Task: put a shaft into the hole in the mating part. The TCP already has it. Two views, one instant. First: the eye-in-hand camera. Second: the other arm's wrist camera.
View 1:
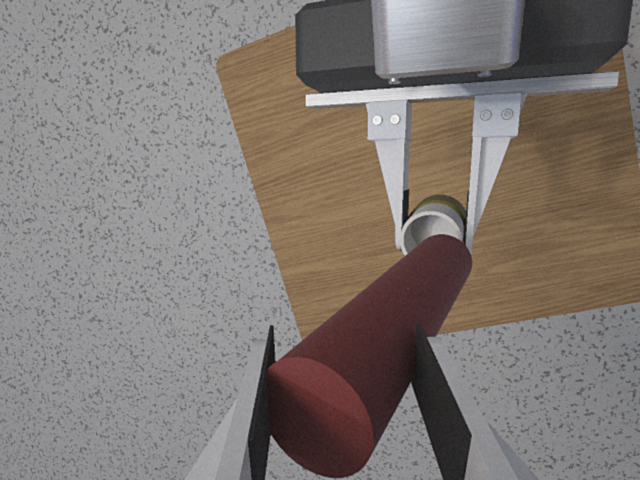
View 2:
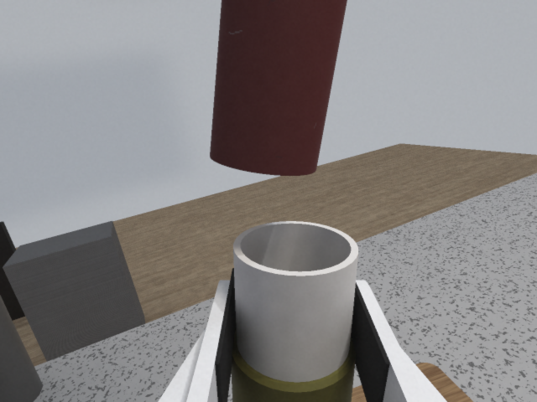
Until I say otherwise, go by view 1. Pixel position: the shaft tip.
[442, 261]
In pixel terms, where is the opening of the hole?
[430, 240]
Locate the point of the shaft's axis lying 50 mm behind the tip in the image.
[404, 307]
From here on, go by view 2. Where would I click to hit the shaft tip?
[263, 161]
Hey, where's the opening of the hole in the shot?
[295, 243]
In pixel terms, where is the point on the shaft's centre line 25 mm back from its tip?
[280, 26]
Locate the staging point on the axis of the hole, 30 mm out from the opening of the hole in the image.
[299, 92]
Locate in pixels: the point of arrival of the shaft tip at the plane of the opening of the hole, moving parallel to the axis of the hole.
[263, 236]
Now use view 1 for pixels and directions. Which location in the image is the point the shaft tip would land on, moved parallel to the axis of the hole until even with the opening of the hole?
[445, 250]
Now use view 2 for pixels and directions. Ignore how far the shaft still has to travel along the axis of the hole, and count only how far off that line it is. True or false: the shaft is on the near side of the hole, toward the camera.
False
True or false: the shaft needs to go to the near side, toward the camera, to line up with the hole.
True
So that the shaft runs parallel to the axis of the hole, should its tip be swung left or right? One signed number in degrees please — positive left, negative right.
-8
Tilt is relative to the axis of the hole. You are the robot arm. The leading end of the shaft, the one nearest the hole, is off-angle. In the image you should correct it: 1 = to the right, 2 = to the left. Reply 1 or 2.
1
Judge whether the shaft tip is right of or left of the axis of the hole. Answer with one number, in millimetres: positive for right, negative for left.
-6.7
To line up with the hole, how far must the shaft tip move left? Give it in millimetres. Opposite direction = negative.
-6.7
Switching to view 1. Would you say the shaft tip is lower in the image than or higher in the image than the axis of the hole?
Lower
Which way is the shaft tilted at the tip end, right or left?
Right
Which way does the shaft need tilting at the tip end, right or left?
Left
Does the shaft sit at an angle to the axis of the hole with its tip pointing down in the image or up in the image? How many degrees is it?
0°
